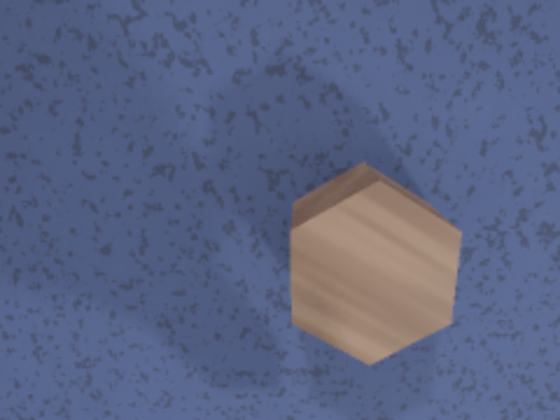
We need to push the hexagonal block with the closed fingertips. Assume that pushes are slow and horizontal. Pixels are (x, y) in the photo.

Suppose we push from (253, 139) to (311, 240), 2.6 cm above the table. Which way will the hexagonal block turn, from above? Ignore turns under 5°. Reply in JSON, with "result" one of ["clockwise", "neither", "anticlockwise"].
{"result": "anticlockwise"}
